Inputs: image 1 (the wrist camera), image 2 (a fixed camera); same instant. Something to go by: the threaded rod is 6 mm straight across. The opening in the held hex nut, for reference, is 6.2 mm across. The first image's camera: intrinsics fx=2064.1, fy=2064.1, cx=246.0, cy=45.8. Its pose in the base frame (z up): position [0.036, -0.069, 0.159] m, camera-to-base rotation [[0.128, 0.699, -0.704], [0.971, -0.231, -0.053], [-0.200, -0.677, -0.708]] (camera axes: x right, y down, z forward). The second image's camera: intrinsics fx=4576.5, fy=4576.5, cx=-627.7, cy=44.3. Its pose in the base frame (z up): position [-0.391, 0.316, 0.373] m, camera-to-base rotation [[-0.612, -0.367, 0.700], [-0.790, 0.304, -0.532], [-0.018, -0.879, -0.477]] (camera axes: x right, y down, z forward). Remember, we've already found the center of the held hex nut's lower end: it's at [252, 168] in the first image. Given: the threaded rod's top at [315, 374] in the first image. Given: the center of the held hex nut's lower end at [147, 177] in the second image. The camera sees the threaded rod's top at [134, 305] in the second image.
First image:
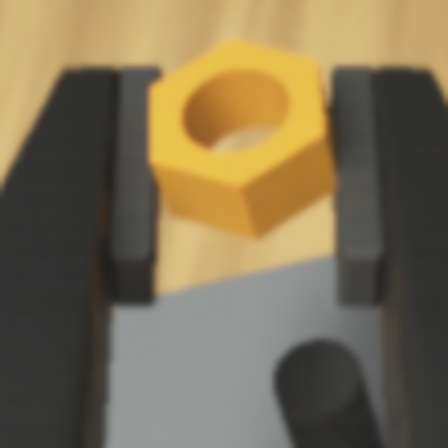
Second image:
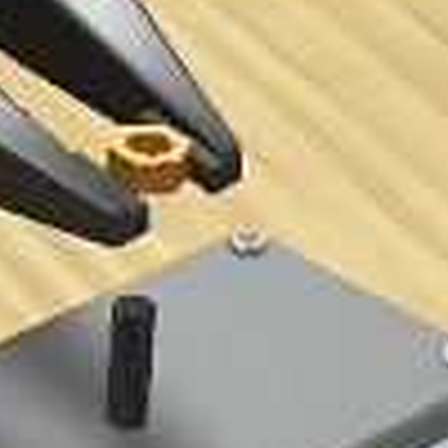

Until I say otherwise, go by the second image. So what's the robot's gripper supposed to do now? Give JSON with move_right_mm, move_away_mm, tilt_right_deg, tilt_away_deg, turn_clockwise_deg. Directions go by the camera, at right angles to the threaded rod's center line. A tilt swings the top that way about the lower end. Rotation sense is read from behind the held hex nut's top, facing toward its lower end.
{"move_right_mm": -0.5, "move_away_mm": 0.4, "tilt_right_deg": 0, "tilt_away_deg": 0, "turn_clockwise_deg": 0}
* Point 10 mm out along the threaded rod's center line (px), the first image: [286, 280]
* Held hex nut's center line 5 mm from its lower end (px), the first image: [235, 111]
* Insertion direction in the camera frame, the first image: [0.20, 0.68, 0.71]
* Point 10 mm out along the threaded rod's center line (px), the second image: [139, 240]
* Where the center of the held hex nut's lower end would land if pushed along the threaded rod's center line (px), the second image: [137, 307]
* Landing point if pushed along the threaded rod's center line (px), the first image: [314, 366]
